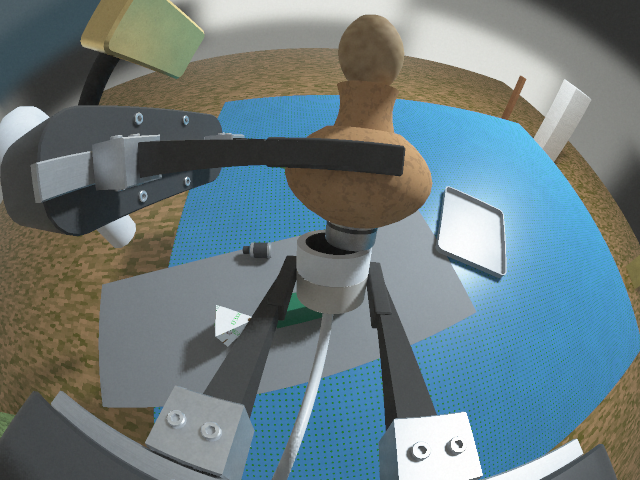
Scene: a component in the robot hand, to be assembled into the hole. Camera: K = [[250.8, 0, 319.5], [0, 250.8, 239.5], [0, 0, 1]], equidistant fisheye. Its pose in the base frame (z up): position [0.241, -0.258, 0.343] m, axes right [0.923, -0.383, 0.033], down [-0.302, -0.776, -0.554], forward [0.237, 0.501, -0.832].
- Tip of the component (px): (349, 240)
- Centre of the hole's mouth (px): (334, 242)
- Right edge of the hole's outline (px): (362, 244)
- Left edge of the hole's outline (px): (306, 239)
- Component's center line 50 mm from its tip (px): (366, 108)
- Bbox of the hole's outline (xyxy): [306, 232, 362, 254]
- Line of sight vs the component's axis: 67°
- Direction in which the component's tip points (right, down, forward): [-0.09, 0.91, 0.40]
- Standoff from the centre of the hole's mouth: 1 mm
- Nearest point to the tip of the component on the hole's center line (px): (334, 239)
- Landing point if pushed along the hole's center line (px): (349, 243)
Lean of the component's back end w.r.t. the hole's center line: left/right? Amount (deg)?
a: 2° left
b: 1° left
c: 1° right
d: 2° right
d
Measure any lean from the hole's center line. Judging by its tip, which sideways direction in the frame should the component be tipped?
Right
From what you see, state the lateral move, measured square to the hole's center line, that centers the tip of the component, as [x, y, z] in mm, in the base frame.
[-5.0, 3.0, -0.4]
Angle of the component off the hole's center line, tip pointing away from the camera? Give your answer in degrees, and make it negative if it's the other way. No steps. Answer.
1
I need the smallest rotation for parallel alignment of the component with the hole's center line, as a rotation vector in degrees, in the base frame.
[-2, -1, 1]
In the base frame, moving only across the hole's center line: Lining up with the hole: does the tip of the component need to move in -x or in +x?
-x
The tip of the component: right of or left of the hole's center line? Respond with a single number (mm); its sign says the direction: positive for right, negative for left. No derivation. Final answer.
6
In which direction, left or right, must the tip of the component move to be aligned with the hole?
Left
